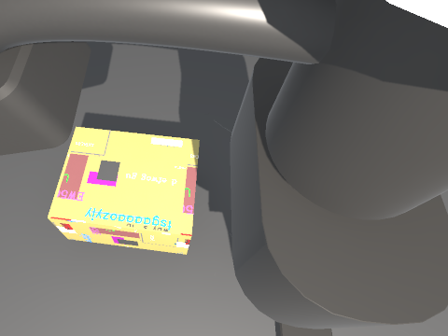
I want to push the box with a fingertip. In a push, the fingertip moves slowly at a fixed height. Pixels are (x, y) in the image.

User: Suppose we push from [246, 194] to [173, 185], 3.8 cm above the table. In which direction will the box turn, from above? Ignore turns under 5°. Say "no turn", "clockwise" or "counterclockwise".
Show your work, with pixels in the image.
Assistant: In the image, it goes mostly left.
The center of mass is at [131, 191]. Projected to the push's height, it's at [129, 180].
The push's line passes through the center of mass.
Pushing left, through the center of mass, slides it with almost no turn.
Answer: no turn
